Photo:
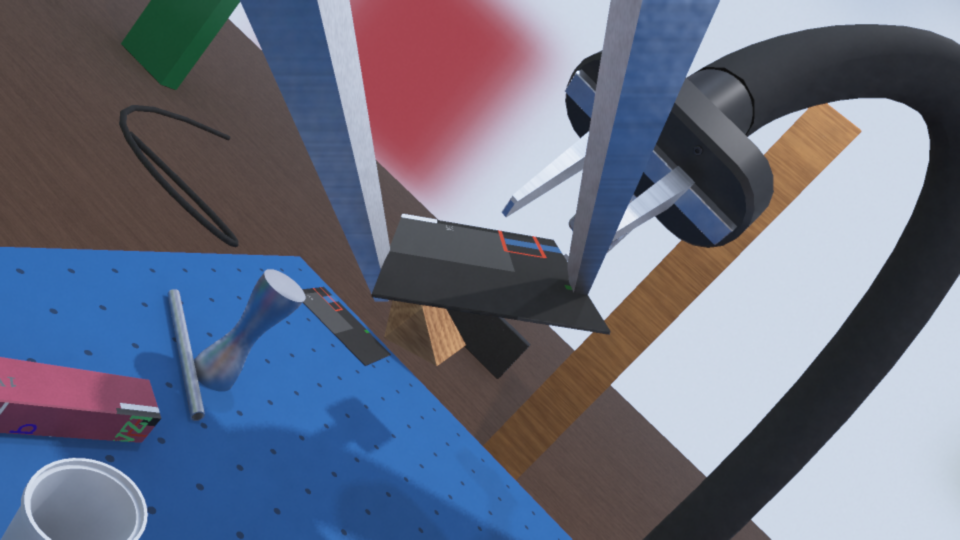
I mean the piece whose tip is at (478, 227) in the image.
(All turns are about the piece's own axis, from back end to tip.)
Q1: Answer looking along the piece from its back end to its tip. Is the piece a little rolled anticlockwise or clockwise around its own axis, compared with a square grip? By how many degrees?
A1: 10° clockwise
